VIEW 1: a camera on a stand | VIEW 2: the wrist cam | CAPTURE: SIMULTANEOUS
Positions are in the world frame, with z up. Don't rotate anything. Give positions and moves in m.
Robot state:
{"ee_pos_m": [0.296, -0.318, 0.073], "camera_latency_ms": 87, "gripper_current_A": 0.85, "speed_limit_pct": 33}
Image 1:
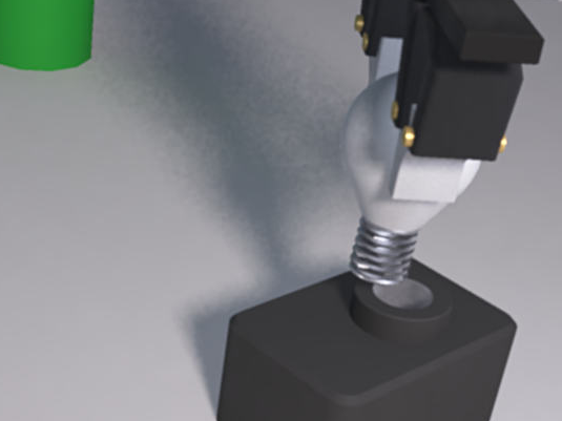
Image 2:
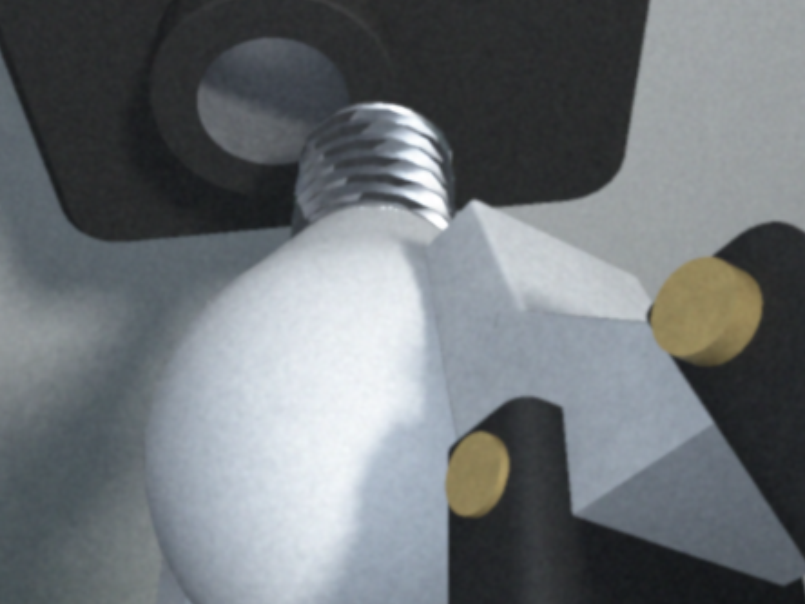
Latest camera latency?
87 ms
